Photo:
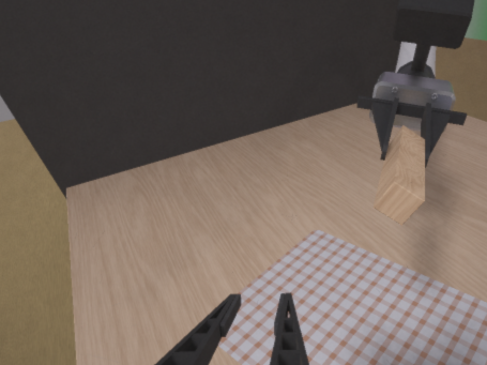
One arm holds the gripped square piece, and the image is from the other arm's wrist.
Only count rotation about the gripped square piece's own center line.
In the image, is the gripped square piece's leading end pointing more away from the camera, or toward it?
toward
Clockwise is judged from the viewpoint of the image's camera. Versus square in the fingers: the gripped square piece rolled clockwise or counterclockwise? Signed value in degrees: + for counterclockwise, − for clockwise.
-23
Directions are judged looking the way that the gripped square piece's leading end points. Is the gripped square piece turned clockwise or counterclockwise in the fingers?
counterclockwise
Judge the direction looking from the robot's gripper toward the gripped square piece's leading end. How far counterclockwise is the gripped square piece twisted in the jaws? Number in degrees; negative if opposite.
+23
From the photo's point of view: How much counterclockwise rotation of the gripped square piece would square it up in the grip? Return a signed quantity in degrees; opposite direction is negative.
+23
